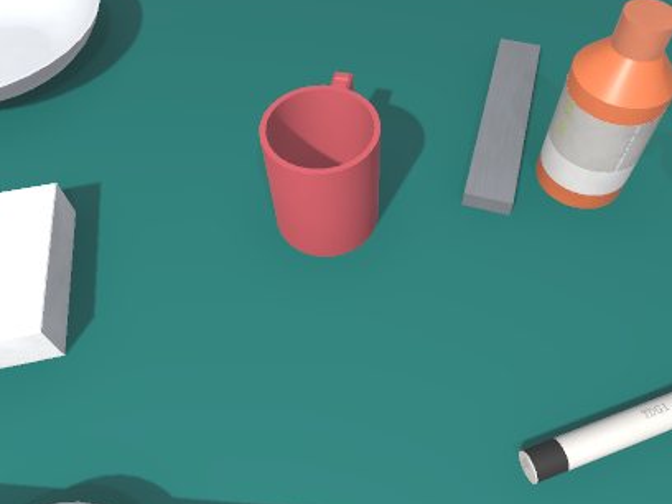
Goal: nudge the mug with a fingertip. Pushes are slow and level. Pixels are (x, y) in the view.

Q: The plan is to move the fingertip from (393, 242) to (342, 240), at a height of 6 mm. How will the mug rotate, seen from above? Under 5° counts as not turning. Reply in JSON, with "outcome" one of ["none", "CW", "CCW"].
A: {"outcome": "CW"}
